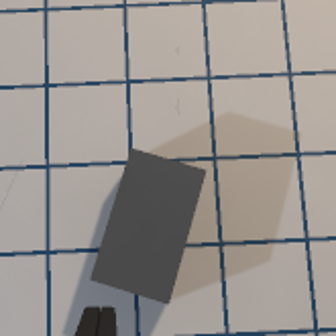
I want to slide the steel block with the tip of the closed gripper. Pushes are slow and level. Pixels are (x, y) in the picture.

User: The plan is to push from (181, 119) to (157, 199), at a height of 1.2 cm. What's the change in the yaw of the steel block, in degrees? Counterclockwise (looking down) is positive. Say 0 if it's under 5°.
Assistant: 0
